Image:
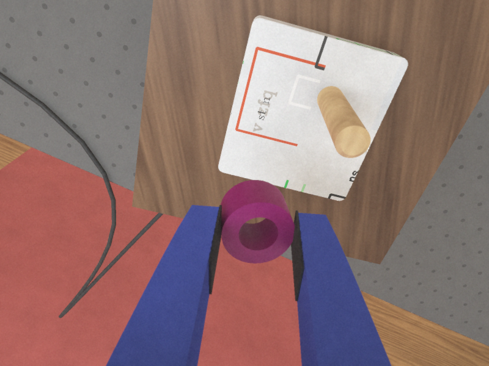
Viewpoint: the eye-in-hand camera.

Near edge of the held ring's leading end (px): (245, 180)
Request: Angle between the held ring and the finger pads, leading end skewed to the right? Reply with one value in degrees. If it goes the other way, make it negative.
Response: -8
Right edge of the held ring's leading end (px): (284, 201)
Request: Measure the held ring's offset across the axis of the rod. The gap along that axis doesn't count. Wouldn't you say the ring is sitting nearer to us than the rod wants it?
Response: No
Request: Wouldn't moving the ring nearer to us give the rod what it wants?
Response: Yes
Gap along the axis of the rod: 4 mm
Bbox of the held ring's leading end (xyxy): [220, 179, 285, 235]
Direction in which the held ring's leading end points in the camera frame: [-0.09, -0.45, 0.89]
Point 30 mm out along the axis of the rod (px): (384, 204)
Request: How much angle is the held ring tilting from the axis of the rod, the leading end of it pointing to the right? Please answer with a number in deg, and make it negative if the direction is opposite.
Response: -9
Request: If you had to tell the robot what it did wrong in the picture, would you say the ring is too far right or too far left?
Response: I'd say it's too far left.
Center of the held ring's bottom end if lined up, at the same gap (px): (356, 149)
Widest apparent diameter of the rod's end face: 26 px
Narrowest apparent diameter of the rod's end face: 22 px
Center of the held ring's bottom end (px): (252, 208)
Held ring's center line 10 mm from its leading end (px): (257, 227)
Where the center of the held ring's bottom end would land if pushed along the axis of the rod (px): (253, 202)
